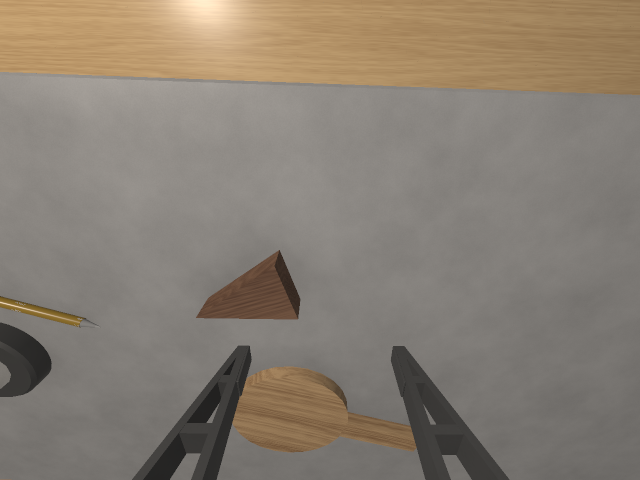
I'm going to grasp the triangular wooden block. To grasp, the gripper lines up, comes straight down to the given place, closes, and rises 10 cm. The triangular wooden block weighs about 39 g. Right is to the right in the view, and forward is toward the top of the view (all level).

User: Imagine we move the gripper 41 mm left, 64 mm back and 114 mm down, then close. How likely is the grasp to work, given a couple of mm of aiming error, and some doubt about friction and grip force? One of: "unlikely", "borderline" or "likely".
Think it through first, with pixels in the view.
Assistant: Open fingertips: (243, 304) and (309, 304)
Their height above the table: 11 mm
Way in: a finger hits the triangular wooden block at (237, 312).
Answer: unlikely

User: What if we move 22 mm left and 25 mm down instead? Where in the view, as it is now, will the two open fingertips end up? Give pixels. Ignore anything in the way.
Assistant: (219, 312) and (336, 313)

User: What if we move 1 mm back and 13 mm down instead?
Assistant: (258, 332) and (385, 332)

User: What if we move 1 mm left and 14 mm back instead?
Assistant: (252, 375) and (386, 376)

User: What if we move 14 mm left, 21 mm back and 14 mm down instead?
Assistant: (233, 360) and (352, 360)

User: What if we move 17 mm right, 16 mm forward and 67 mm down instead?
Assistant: (300, 248) and (396, 248)

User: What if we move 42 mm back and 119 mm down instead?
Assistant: (287, 280) and (354, 280)

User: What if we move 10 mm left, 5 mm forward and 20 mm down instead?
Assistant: (238, 313) and (361, 313)

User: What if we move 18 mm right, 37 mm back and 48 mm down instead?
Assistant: (302, 335) and (395, 335)
